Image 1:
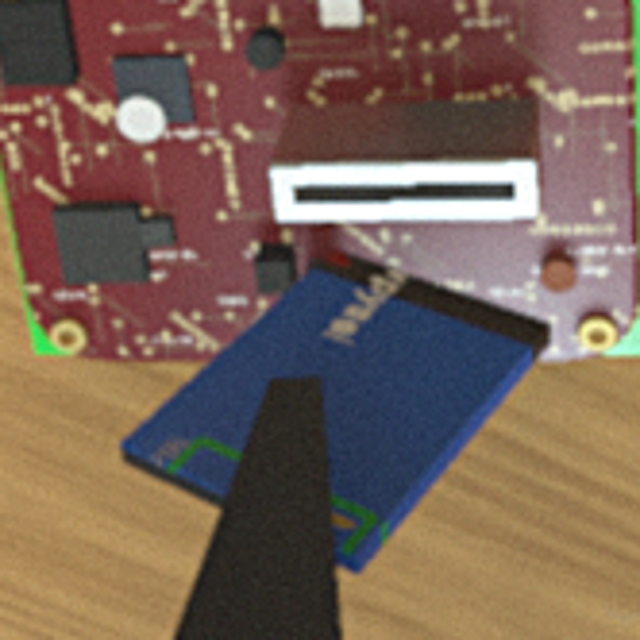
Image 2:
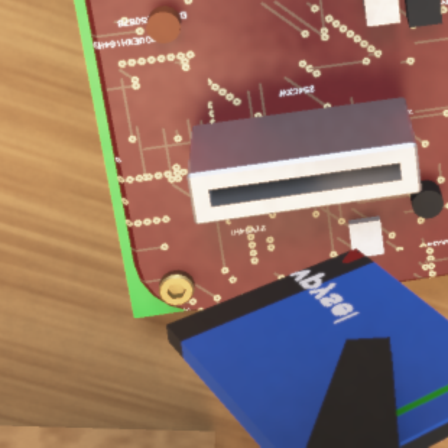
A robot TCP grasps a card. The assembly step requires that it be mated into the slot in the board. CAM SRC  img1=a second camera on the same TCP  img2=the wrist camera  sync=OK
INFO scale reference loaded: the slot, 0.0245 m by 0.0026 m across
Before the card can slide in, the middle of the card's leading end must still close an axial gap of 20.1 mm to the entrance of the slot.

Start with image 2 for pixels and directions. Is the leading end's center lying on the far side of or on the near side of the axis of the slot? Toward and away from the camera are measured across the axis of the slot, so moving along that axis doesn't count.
far side
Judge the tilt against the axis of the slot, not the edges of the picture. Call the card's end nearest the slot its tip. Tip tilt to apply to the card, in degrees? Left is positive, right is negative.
-27°
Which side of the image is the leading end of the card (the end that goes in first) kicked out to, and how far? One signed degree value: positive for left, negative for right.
27°
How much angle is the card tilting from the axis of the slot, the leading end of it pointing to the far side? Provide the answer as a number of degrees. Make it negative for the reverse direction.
3
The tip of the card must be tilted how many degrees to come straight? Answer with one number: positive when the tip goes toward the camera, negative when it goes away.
+3°
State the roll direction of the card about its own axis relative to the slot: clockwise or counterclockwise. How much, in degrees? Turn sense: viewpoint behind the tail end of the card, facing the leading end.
clockwise, 2°
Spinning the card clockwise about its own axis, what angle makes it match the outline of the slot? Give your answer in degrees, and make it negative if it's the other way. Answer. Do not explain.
-2
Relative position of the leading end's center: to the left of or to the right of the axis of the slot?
left
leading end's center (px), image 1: [440, 291]
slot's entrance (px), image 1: [403, 192]
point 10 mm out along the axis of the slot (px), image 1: [394, 245]
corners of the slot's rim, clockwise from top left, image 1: [290, 184], [516, 180], [517, 201], [293, 204]
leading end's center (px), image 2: [265, 292]
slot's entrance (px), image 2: [306, 184]
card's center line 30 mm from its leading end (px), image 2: [413, 430]
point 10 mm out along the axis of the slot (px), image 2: [309, 226]
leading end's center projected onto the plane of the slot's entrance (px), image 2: [264, 201]
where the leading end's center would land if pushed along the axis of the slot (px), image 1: [453, 179]
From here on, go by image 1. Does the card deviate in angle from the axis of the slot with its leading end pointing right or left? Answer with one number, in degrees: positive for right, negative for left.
27
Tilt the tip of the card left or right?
Left
